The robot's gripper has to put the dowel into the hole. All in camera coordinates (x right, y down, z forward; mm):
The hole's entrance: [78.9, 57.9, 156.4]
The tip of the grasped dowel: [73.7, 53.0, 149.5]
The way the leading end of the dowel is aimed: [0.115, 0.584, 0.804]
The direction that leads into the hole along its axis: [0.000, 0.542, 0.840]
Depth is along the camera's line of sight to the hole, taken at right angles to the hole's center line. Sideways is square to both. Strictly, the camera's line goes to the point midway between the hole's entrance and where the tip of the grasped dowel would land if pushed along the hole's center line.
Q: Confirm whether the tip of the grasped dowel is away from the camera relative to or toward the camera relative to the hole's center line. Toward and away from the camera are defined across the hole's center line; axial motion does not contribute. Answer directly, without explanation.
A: Toward
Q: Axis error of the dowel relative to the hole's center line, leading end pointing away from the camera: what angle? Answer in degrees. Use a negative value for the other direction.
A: +5
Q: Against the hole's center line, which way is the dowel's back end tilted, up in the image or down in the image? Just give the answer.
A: Up
